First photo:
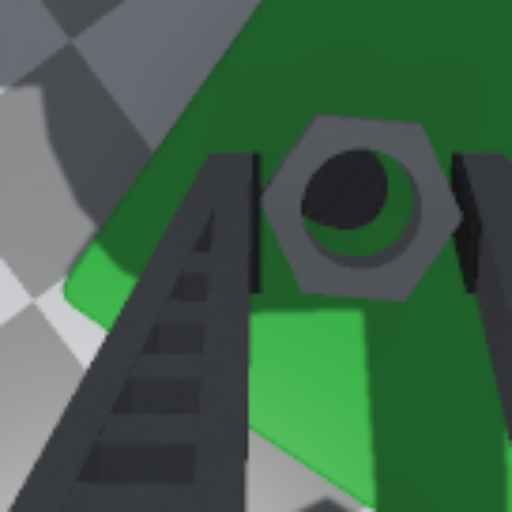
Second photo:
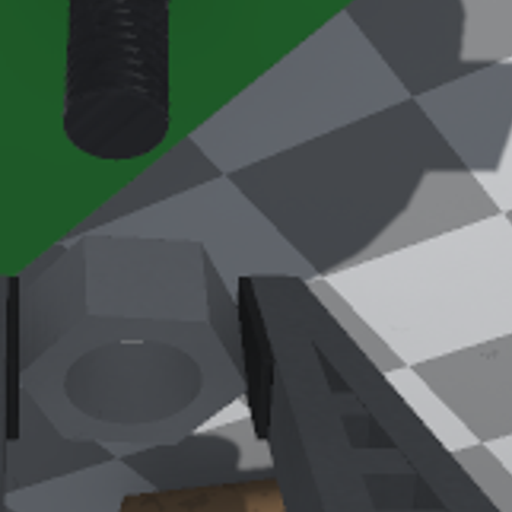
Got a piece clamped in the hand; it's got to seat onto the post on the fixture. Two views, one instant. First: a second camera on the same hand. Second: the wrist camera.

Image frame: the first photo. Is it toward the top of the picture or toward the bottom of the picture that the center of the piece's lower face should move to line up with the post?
up
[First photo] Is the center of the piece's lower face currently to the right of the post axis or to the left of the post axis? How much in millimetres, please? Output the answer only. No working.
left, 1.4 mm
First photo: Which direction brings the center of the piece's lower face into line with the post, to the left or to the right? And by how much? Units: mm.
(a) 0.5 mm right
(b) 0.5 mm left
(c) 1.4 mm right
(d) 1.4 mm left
c
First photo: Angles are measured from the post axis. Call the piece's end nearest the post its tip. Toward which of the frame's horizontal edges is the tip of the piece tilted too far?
Toward the top edge
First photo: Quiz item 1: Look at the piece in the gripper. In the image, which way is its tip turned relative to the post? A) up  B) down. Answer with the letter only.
A
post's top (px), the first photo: [346, 186]
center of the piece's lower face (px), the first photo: [355, 200]
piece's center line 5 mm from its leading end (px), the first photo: [359, 205]
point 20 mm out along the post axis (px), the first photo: [370, 187]
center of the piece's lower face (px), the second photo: [128, 301]
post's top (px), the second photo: [115, 127]
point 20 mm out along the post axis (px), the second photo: [110, 305]
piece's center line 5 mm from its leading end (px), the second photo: [131, 348]
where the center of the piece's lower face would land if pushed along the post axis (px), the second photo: [132, 118]
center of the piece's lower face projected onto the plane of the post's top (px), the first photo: [333, 197]
